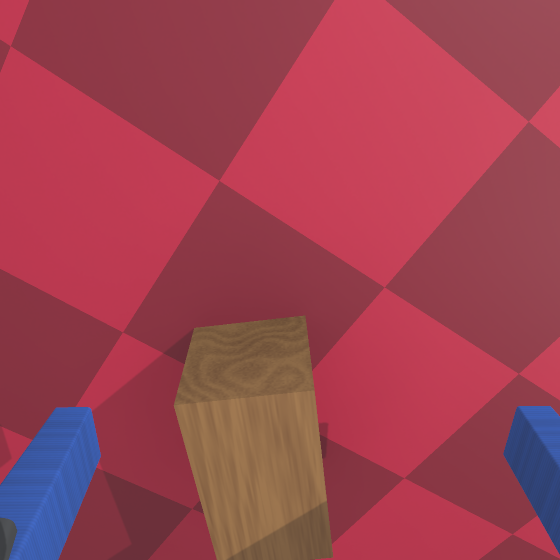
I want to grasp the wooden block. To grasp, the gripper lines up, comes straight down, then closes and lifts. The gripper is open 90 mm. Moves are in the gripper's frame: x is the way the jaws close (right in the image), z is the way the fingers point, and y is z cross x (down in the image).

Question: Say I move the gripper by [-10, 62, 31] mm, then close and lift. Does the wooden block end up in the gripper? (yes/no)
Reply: no

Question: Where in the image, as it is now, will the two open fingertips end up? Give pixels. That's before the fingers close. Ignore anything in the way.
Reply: [126, 507] and [398, 505]

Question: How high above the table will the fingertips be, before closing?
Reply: 11 mm

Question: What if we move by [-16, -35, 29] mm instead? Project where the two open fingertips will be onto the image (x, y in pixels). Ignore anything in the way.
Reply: [42, 231] and [421, 233]

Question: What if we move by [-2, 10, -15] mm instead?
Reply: [70, 528] and [524, 525]
